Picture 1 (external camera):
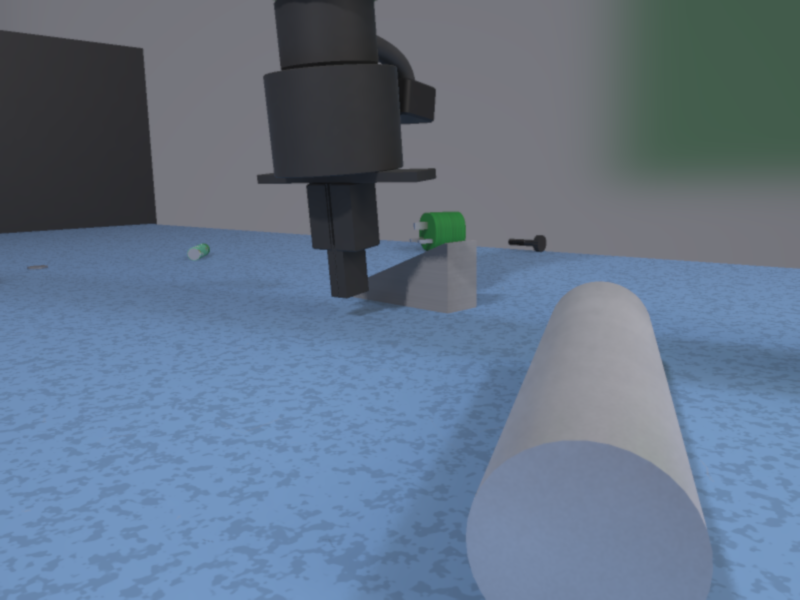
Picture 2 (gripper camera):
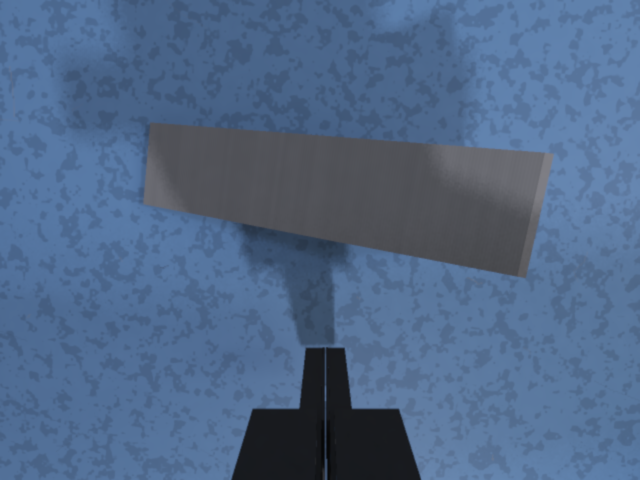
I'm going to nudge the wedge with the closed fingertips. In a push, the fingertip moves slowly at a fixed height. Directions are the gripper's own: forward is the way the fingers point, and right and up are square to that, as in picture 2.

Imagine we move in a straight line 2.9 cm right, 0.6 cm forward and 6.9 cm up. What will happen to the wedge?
It slides, and turns counterclockwise by about 25° (seen from above).
